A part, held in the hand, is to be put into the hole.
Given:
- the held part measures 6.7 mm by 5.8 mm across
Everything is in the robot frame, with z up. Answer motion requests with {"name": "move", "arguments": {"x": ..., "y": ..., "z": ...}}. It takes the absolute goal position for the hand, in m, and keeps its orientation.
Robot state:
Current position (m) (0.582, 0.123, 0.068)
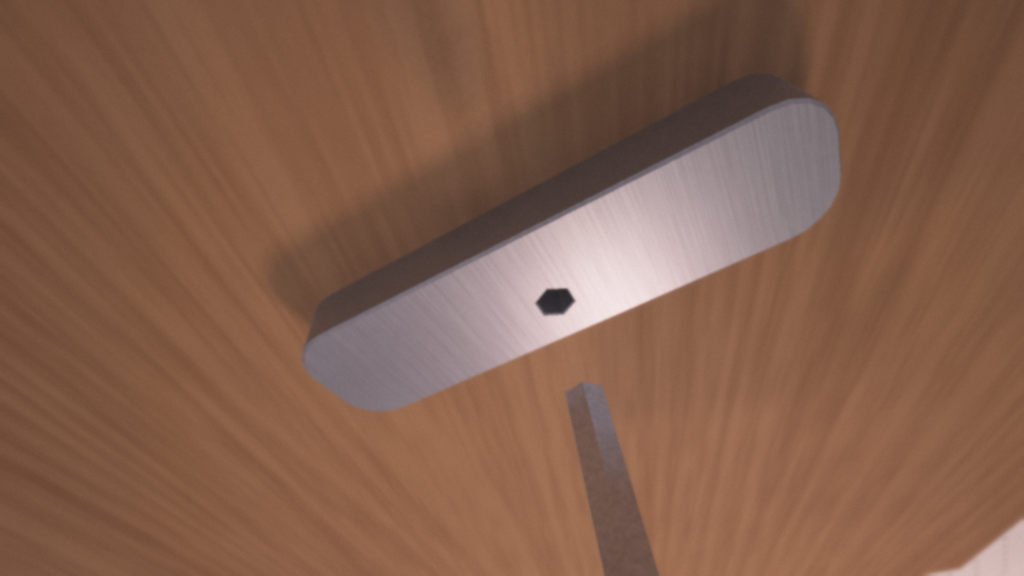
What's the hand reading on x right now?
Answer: 0.582 m
